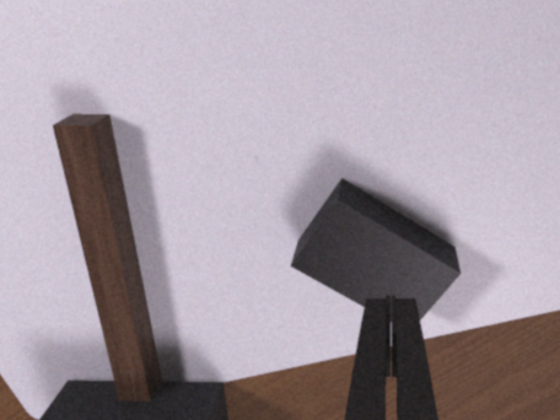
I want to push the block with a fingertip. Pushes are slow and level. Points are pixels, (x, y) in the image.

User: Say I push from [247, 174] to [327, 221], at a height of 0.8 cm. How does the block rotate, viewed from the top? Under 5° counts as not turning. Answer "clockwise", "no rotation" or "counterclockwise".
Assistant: no rotation

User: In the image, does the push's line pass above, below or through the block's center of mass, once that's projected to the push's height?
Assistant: Through it

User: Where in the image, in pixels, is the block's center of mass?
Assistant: [376, 256]

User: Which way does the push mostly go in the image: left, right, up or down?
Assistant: right
